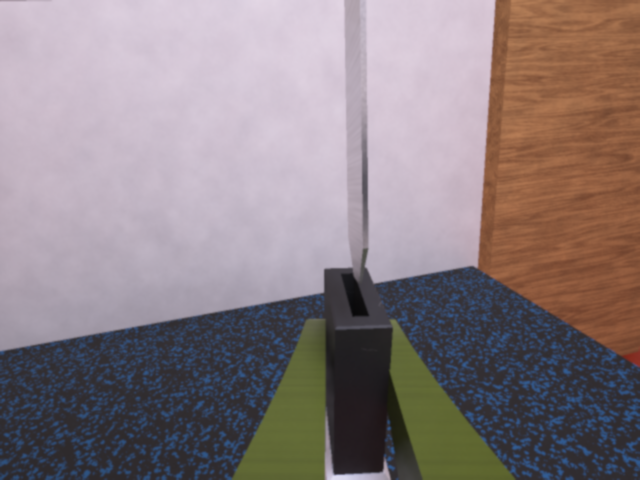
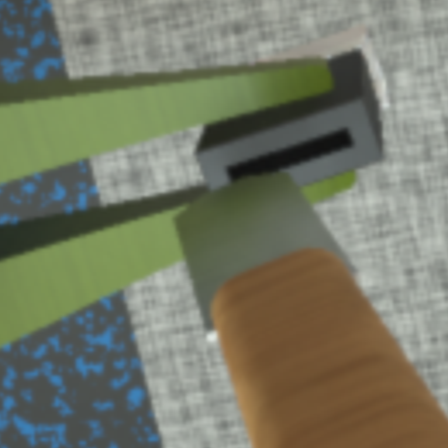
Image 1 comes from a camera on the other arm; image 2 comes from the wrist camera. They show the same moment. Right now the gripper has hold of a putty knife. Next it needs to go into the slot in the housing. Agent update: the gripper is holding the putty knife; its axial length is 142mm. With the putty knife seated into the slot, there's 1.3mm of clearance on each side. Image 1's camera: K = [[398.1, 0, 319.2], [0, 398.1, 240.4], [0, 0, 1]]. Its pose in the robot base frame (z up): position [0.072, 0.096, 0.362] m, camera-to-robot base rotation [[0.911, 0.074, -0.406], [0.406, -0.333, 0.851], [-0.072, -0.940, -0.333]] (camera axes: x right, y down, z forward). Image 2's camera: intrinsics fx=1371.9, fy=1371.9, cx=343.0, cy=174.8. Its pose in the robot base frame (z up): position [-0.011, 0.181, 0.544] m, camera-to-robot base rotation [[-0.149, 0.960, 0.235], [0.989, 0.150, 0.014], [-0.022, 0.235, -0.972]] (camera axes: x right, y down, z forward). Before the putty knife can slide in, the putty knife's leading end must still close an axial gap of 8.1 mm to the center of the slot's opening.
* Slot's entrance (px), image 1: (353, 292)
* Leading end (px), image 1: (357, 280)
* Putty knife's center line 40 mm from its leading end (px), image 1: (354, 74)
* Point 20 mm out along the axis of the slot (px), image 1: (355, 210)
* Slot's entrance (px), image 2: (289, 156)
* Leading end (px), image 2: (226, 186)
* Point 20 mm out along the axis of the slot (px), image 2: (284, 193)
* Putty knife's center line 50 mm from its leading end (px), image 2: (268, 273)
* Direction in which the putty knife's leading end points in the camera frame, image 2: [-0.19, -0.22, 0.96]
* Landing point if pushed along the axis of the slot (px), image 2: (230, 171)
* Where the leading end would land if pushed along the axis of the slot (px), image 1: (356, 314)
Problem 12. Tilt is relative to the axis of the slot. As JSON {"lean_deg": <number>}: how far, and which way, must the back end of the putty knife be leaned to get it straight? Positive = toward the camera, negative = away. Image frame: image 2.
{"lean_deg": -7}
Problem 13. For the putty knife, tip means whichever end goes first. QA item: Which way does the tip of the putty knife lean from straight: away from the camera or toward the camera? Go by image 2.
The tip leans 7° away from the camera.
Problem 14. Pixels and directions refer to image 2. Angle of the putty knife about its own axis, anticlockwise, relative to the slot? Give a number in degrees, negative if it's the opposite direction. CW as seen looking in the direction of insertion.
0
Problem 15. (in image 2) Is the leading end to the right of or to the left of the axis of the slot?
Left
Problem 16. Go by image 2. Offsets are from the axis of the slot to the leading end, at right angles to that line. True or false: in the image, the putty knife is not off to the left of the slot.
False
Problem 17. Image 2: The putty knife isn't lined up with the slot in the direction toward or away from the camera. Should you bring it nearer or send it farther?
Nearer
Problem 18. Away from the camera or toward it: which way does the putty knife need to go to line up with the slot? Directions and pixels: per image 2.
toward
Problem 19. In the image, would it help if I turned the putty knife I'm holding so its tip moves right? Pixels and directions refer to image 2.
Yes
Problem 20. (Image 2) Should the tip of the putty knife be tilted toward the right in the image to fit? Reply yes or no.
yes
